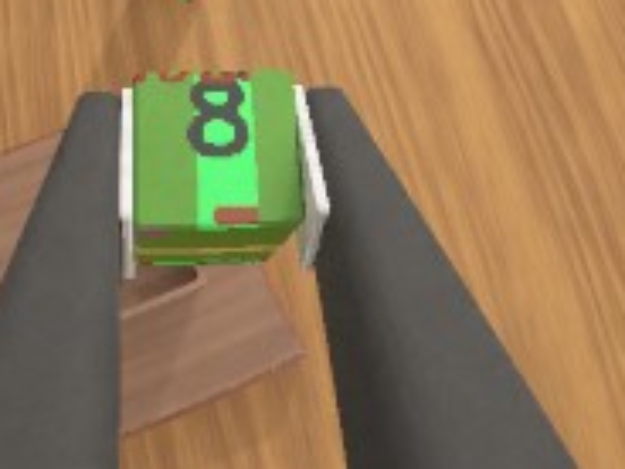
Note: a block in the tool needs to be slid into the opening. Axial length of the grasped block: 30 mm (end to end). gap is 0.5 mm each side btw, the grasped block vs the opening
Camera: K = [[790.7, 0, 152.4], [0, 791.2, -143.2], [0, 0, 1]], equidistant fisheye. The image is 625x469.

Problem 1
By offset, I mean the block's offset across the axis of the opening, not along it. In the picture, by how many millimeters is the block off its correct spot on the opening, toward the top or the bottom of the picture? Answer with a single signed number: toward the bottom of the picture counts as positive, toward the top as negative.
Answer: +3.5 mm

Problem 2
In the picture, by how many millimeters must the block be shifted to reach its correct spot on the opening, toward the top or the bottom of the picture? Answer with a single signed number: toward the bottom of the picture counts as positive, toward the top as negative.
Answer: -3.5 mm

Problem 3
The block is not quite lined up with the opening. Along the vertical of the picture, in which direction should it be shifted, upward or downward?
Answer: Upward

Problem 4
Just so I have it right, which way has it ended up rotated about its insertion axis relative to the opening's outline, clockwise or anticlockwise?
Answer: Clockwise

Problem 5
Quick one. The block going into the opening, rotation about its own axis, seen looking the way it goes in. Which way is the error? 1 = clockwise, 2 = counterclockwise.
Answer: 1

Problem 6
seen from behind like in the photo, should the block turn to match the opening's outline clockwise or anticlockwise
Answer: anticlockwise

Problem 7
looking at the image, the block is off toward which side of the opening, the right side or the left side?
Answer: the right side

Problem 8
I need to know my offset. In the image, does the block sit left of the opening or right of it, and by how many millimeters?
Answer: Right of it, 8.8 mm

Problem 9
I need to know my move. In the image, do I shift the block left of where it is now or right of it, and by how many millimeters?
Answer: Left of it, 8.8 mm
